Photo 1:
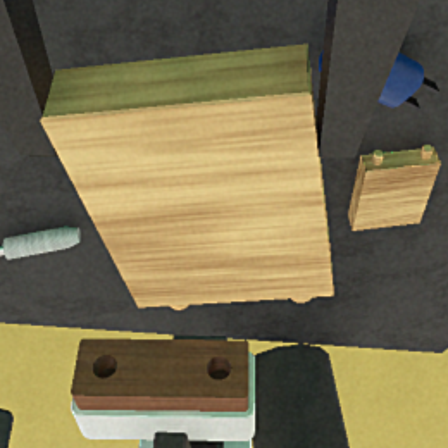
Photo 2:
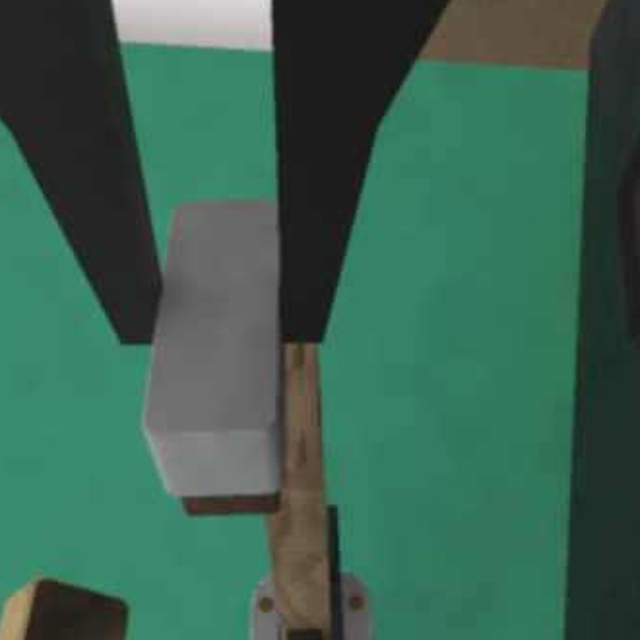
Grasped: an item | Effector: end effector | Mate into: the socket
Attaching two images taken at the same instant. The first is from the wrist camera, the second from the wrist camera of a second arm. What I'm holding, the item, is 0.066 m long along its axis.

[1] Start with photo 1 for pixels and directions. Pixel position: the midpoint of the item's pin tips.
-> (240, 296)

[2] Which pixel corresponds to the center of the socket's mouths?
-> (161, 367)

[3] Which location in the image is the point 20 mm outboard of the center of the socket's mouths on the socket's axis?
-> (153, 327)

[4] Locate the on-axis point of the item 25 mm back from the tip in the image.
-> (221, 232)

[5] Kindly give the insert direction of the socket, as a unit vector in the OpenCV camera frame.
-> [0.01, 0.67, 0.74]

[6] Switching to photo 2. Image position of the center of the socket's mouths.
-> (237, 400)

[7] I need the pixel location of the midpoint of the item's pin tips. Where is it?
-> (290, 383)

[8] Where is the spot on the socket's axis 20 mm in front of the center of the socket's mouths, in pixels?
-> (249, 464)

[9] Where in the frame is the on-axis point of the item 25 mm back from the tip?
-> (297, 464)

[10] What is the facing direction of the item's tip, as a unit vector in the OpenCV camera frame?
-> [-0.06, -0.75, -0.66]

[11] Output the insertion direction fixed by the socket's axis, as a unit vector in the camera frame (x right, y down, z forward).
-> [-0.06, -0.65, -0.76]

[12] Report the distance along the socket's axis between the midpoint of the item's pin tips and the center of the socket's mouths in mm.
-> 20.7 mm

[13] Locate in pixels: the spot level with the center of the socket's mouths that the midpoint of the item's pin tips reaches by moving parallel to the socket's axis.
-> (282, 313)

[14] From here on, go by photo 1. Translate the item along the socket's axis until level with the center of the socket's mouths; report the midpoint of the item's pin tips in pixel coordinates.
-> (241, 339)

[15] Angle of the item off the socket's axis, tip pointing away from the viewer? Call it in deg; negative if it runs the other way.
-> -1.2

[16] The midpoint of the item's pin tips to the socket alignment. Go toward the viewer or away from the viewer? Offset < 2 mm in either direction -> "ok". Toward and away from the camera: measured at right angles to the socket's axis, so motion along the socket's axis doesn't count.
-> toward

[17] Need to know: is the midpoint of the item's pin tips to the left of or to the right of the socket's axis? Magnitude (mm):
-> 19.5 mm right

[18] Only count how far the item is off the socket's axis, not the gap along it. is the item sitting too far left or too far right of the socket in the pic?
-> too far right

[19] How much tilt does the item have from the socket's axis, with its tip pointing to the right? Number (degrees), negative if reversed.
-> 8.1

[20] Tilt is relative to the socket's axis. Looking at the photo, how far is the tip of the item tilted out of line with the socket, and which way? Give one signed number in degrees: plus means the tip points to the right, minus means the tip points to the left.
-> 8.1°

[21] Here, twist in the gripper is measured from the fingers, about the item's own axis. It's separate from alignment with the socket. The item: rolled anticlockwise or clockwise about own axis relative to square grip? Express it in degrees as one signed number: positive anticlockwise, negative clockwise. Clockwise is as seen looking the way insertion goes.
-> 0.0

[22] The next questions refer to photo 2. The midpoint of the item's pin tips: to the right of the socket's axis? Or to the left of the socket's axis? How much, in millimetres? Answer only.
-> 9.7 mm right

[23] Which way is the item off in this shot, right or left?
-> It's off to the right.
